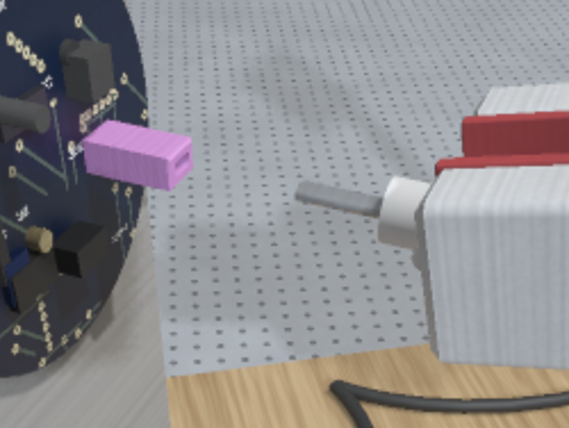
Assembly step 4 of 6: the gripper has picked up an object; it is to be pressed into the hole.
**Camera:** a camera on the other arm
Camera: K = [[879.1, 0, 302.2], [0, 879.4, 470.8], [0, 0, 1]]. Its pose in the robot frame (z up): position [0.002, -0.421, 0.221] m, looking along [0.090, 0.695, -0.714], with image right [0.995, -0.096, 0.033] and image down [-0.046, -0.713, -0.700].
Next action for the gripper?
It's lined up and straight, so push it straight in.
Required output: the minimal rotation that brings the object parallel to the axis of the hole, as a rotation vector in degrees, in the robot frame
[0, 0, 0]
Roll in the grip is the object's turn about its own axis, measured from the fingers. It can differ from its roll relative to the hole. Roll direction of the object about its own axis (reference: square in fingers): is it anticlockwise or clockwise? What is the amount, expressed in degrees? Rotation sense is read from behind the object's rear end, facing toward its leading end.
Unclear from this view: somewhere between 17° clockwise and 17° anticlockwise. A closer look or another angle would help.
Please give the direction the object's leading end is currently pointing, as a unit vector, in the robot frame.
[-0.89, 0.45, 0.00]
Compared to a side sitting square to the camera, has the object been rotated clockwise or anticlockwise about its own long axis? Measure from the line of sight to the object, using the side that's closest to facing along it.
Anticlockwise
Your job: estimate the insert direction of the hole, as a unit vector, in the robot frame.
[-0.89, 0.45, 0.00]
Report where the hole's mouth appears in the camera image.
(182, 164)
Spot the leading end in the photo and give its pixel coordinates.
(299, 190)
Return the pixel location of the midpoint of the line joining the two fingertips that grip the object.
(456, 220)
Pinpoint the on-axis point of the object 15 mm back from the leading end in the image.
(393, 211)
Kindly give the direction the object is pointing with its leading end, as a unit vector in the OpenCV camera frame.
[-0.93, -0.28, 0.23]
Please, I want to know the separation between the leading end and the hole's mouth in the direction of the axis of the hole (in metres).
0.0199 m
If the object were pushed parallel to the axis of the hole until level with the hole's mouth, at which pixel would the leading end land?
(182, 164)
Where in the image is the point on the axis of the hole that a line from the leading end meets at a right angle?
(299, 190)
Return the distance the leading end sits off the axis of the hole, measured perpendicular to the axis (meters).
0.0000 m
